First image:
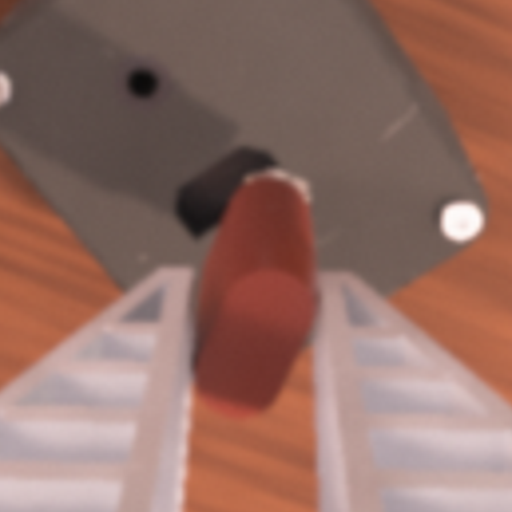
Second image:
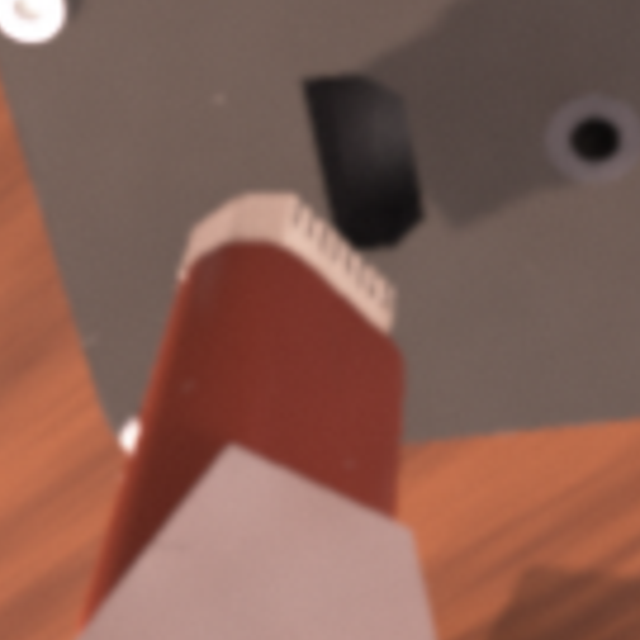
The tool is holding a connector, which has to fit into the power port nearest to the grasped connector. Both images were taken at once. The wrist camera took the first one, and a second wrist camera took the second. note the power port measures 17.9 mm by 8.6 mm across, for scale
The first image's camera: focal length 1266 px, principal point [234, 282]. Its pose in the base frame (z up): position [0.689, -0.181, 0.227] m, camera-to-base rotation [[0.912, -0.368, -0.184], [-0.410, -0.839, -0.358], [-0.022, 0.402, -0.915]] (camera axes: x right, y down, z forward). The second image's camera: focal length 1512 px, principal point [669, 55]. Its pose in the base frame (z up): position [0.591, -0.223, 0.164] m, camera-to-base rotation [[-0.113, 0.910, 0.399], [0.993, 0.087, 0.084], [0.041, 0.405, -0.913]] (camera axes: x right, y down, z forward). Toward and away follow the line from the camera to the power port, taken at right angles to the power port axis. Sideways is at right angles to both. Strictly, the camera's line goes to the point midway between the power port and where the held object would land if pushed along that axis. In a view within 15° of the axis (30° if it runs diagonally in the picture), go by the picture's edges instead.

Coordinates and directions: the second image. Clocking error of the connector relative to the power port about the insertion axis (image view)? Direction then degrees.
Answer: CCW 31 deg

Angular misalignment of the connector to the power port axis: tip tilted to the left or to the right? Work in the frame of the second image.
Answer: Left

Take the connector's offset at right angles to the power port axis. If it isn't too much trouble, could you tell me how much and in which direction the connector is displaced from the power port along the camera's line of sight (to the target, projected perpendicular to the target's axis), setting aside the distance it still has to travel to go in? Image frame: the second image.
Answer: 4.5 mm away from the camera

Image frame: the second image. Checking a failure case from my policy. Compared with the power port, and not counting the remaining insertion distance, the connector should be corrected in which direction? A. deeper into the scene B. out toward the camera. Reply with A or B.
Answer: B

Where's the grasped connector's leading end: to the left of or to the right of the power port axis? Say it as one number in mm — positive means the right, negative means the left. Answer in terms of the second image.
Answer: -2.2

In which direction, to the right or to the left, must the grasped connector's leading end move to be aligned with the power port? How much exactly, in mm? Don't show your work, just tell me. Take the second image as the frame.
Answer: Right, 2.2 mm

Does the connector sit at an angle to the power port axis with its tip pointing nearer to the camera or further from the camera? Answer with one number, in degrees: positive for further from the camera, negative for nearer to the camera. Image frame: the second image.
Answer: -1

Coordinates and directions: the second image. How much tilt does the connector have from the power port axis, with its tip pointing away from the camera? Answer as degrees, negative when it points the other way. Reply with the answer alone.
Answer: -1
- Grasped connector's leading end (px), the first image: [255, 225]
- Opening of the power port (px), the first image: [225, 189]
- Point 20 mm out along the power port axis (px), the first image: [220, 236]
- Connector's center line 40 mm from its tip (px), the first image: [254, 320]
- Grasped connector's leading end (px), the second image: [306, 268]
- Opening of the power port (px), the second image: [367, 163]
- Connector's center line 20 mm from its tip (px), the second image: [279, 427]
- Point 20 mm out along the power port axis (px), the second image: [330, 285]
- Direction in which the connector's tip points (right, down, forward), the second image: [-0.12, -0.44, 0.89]
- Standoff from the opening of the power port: 11.9 mm
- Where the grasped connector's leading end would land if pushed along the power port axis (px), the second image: [329, 198]
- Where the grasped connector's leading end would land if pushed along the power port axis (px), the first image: [256, 197]

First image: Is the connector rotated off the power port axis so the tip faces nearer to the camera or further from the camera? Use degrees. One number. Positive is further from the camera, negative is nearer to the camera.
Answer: 5

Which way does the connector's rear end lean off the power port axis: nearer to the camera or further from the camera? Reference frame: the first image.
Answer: Nearer

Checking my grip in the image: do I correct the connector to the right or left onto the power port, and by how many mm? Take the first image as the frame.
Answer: Left, 4.9 mm

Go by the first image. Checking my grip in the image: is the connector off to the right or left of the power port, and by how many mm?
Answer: Right, 4.9 mm
